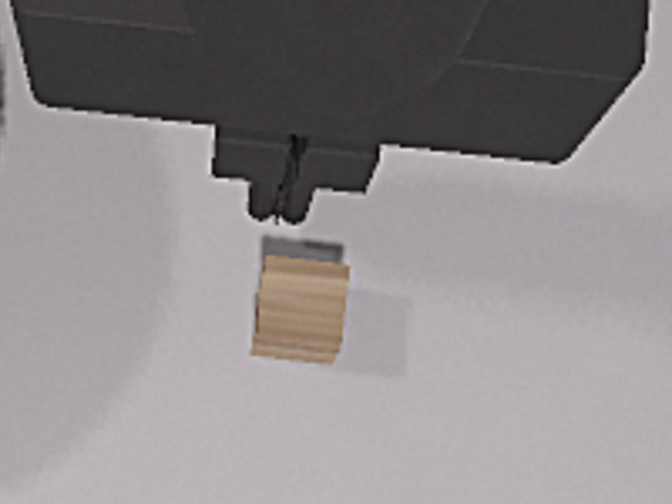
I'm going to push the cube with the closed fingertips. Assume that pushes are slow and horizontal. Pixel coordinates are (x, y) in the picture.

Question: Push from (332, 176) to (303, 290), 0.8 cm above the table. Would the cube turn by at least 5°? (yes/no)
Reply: no

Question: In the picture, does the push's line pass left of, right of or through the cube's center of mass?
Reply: Through it

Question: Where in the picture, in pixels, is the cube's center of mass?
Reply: (299, 311)

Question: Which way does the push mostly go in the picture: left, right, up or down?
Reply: down
